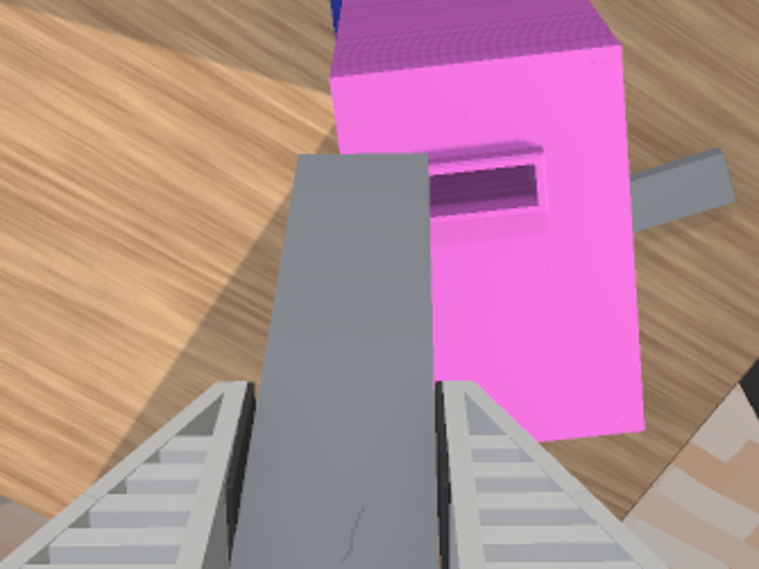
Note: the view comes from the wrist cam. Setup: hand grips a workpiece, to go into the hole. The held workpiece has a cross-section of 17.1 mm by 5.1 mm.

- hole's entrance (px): [472, 192]
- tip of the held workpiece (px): [363, 168]
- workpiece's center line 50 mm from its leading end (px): [343, 473]
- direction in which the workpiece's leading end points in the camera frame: [0.01, -0.46, 0.89]
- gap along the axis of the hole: 10 mm
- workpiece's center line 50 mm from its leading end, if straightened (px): [350, 389]
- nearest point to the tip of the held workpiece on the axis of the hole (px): [477, 221]
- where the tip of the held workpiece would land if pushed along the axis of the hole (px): [365, 142]
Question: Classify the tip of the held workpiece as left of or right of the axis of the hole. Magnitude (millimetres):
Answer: left, 15 mm
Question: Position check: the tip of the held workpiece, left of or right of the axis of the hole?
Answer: left
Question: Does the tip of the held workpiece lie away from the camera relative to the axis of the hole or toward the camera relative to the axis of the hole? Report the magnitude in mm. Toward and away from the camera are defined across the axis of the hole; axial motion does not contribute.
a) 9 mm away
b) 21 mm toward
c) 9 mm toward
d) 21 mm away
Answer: c
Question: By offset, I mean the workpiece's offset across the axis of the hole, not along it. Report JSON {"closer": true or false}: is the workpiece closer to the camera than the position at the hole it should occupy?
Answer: {"closer": true}
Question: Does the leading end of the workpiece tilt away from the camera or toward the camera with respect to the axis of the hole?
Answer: toward
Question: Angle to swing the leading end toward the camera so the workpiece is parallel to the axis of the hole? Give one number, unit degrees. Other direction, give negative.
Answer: -11
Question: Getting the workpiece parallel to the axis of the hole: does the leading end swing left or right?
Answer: left
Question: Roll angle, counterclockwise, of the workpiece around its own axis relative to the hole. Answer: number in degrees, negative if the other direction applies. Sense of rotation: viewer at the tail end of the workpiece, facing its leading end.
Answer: -5
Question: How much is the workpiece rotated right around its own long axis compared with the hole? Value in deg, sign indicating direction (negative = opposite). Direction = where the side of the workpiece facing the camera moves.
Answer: 5
